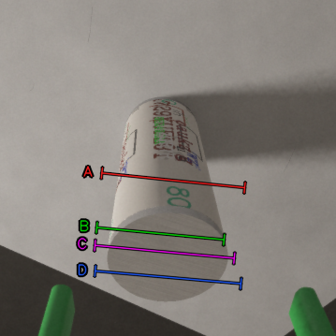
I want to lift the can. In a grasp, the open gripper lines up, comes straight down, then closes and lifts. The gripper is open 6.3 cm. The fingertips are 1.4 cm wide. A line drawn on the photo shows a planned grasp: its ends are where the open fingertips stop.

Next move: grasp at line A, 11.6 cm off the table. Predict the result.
It slips out as the fingers close.
